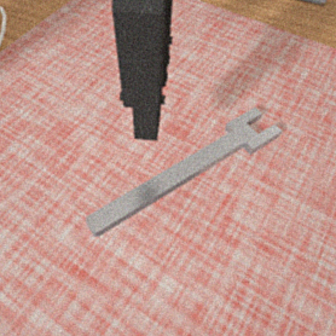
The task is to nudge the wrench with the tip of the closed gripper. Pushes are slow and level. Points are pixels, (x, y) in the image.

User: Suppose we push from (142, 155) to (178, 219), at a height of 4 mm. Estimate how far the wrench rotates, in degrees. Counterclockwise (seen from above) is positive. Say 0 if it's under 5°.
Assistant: 30
